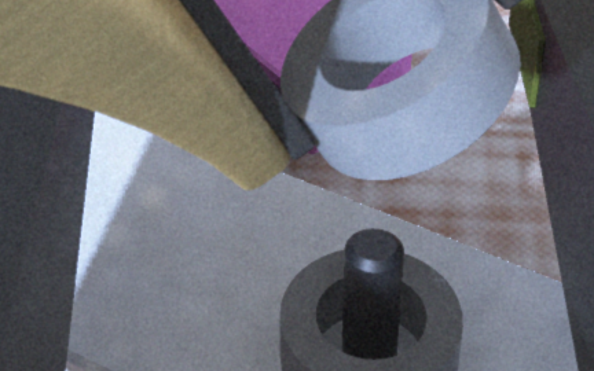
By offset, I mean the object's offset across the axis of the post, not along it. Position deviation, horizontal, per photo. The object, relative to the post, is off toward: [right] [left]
Right

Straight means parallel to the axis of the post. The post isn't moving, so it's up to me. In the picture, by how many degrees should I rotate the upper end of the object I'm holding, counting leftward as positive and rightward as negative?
-28°

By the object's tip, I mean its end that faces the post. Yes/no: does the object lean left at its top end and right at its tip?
yes

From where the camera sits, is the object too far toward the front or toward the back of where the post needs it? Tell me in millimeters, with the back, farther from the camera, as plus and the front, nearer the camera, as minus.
-5.8 mm
